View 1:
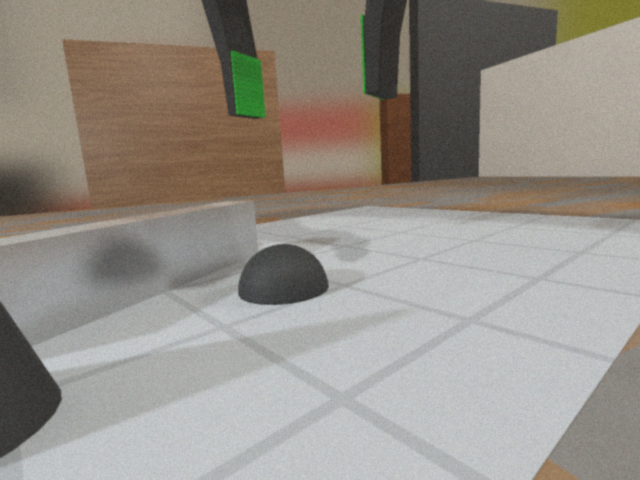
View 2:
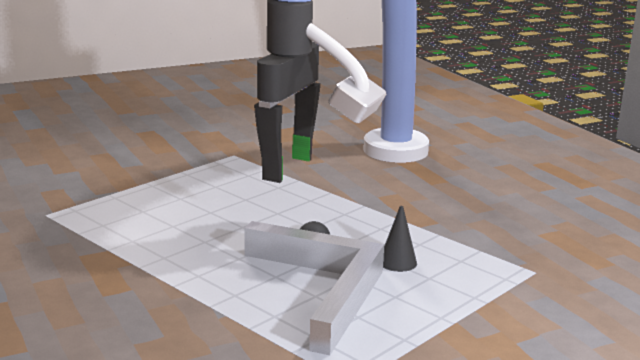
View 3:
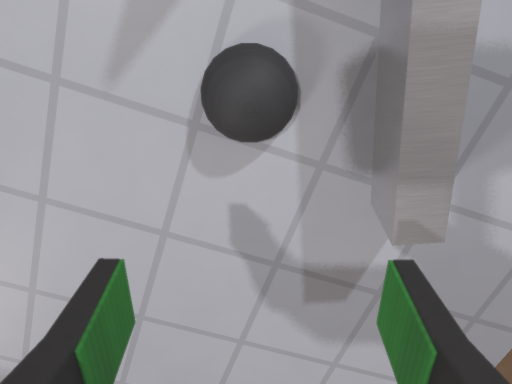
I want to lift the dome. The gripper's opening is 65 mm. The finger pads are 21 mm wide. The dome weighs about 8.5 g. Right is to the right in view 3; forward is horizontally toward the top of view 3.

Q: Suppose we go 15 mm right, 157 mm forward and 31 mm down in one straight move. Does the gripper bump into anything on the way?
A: No.
